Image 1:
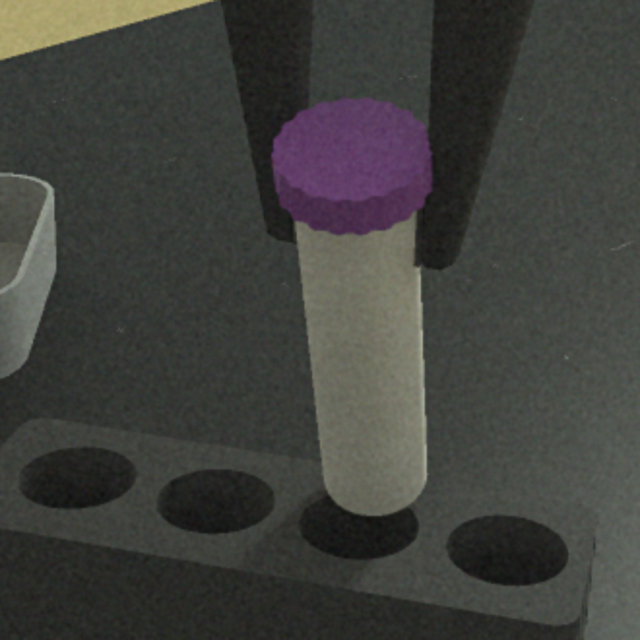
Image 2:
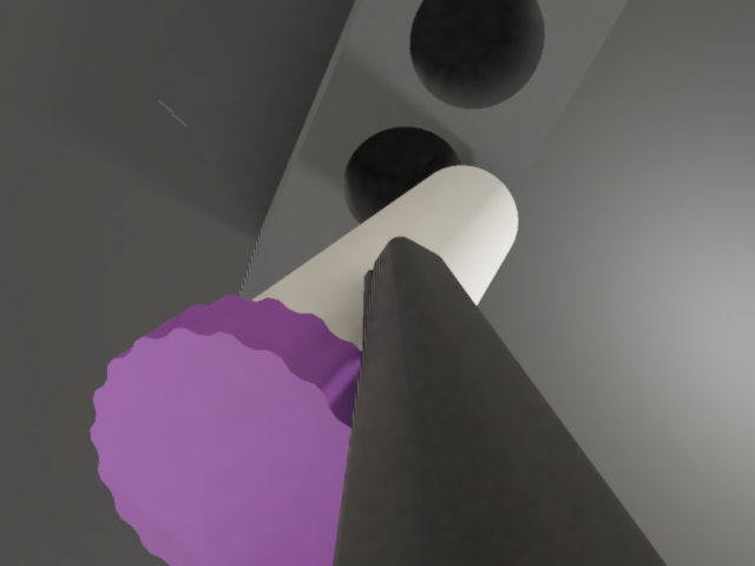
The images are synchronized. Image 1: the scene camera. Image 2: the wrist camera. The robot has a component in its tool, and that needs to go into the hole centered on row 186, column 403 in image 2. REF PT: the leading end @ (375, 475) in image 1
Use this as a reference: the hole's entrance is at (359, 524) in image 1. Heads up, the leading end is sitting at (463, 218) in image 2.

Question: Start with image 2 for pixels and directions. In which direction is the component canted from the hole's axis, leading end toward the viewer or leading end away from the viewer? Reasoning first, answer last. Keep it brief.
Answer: Leading end at (463, 218)
50 mm back along its center line: (402, 285)
If it were straight, that would be at (495, 331)
The difference has a component of 52.1 px toward the viewer
At about 4.7 px/mm, that's 52.1 / 4.7 = 11.1 mm
Its back end leans asin(11.1 / 50) = 13° that way, so its leading end points away from the viewer
So: away
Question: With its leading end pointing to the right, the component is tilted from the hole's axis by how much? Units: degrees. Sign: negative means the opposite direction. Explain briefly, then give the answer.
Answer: Leading end at (463, 218)
50 mm back along its center line: (402, 285)
If it were straight, that would be at (495, 331)
The difference has a component of 82.8 px to the left
At about 5.56 px/mm, that's 82.8 / 5.56 = 14.9 mm
Its back end leans asin(14.9 / 50) = 17° that way, so its leading end points to the right
So: 17
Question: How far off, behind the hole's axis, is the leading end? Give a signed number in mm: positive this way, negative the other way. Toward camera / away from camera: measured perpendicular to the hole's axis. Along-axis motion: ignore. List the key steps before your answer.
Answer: Image 2: leading end at (463, 218), hole at (403, 186)
Image 1: leading end at (375, 475), hole at (359, 524)
Let g be the gap along the axis, d the offset away from image 2's camera, and s the offset to the right in image 2
s ≈ 12.8 mm
In image 2 it looks 9.5 mm out along the axis: 0.36 g + 0.93 d - 0.1 s = 9.5
In image 1 it looks 12.4 mm out along the axis: 0.84 g + 0.23 d + 0.5 s = 12.4
Solving: g = 4.4 mm, d = 9.9 mm
So: 9.9
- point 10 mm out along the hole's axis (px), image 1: (360, 489)
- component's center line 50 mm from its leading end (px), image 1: (366, 344)
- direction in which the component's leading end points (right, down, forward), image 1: [0.02, 0.73, 0.68]
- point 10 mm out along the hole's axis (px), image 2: (405, 201)
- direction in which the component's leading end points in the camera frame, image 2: [0.33, -0.32, 0.89]
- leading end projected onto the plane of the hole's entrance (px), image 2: (461, 211)
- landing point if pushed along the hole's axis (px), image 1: (374, 490)
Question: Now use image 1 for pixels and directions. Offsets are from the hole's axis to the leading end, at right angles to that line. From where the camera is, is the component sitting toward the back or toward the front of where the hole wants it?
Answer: back
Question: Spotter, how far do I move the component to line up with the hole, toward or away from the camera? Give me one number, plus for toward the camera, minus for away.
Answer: +15.7 mm
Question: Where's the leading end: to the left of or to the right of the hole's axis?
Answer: right
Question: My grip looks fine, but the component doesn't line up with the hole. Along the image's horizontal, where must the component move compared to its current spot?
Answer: To the left of it.
